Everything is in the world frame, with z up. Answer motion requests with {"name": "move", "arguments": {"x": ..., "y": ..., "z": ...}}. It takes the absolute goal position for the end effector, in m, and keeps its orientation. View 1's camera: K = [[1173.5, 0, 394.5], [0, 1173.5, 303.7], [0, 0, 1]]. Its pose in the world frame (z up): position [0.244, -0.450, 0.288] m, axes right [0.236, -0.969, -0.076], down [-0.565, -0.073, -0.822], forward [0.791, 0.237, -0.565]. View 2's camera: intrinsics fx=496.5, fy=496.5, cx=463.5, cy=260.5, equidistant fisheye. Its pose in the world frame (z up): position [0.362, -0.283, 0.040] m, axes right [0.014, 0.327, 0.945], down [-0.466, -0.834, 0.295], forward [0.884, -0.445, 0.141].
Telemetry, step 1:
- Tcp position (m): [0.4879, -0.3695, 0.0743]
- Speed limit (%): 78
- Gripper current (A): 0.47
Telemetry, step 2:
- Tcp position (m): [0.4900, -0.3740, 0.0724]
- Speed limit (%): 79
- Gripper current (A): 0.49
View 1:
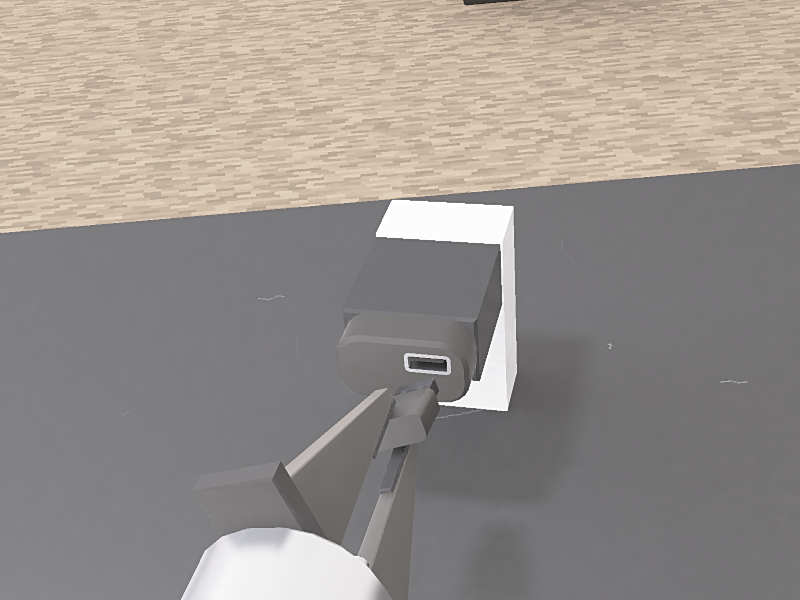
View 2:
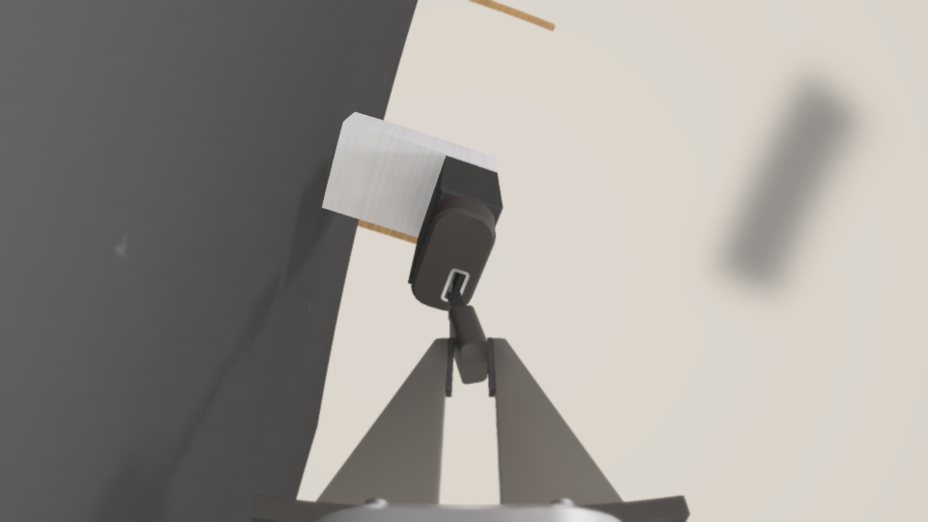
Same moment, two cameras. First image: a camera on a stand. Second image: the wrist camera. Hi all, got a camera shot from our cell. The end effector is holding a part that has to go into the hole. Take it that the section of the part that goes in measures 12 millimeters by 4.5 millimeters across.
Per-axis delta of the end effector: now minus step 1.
[0.0021, -0.0045, -0.0019]
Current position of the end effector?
[0.4900, -0.3740, 0.0724]
